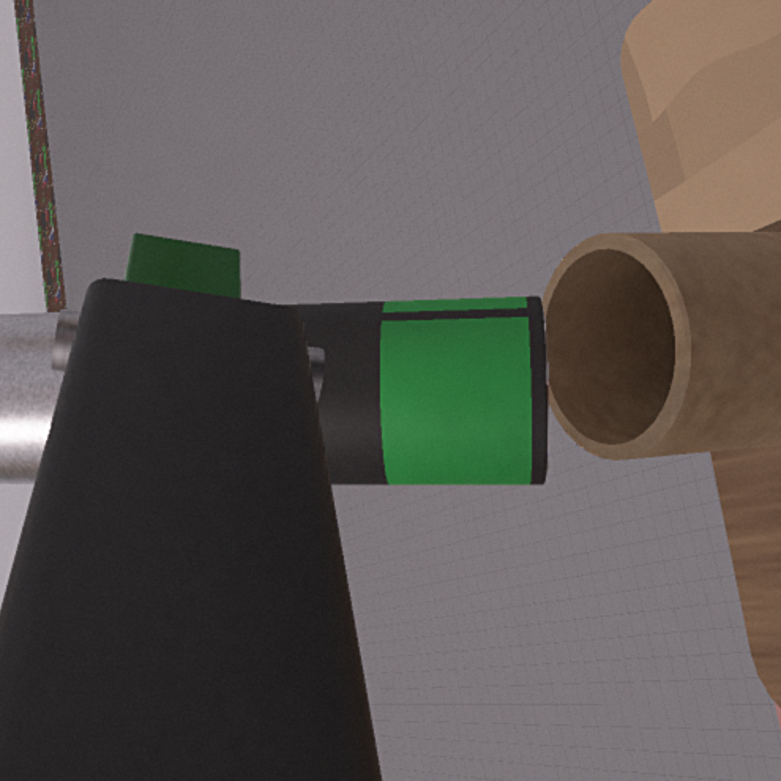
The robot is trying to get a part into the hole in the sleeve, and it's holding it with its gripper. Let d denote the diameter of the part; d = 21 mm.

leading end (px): [543, 390]
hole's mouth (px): [604, 347]
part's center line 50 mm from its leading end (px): [115, 397]
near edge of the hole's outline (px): [675, 341]
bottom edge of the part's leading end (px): [546, 484]
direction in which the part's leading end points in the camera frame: [0.98, -0.02, -0.22]
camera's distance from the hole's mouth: 13.9 cm
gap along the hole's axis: 12 mm
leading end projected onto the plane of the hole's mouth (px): [631, 384]
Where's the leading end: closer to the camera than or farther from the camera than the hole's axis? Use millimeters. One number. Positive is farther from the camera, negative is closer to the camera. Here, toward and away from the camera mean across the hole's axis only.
-4
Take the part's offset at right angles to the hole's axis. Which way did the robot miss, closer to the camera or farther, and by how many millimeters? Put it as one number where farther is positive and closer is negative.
-4 mm
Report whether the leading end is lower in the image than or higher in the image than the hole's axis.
lower
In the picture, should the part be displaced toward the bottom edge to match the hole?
No
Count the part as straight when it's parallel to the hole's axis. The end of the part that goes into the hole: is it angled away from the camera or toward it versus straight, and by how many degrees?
Toward the camera, 33.7°
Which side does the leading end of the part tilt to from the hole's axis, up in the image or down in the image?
down
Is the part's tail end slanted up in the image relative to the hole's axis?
yes
